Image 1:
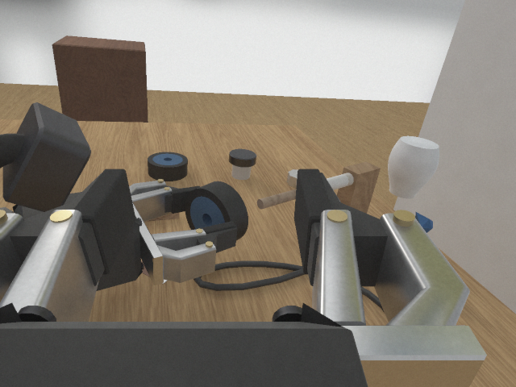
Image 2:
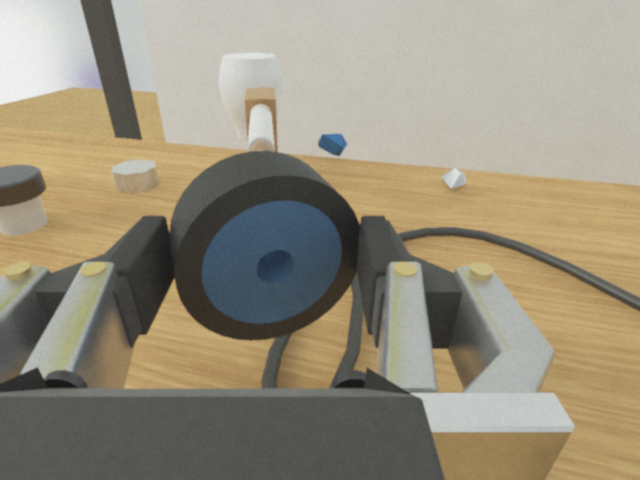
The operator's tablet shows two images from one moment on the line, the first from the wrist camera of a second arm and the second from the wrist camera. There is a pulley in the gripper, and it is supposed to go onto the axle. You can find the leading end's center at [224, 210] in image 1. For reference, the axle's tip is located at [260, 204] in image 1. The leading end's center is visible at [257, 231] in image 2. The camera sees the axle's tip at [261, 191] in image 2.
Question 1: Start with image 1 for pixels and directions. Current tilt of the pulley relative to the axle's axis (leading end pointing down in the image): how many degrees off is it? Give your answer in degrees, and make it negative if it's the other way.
-9
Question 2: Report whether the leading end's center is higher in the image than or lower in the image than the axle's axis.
Higher
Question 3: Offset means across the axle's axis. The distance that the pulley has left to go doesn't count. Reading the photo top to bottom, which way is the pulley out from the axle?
Toward the top
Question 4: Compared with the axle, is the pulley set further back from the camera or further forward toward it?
Further forward
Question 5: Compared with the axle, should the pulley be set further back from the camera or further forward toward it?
Further back
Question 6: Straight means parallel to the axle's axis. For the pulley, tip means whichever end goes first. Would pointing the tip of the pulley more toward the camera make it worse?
No
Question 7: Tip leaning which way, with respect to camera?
Away from the camera.
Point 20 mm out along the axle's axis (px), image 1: [240, 209]
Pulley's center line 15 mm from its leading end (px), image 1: [211, 217]
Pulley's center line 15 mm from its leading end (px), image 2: [271, 258]
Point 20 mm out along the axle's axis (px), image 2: [261, 216]
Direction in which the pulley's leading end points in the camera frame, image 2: [-0.34, -0.50, 0.80]
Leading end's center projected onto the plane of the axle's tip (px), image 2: [258, 185]
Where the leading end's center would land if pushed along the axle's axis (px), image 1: [259, 201]
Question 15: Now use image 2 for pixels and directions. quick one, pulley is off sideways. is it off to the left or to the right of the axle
to the left
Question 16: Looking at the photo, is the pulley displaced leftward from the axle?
Yes
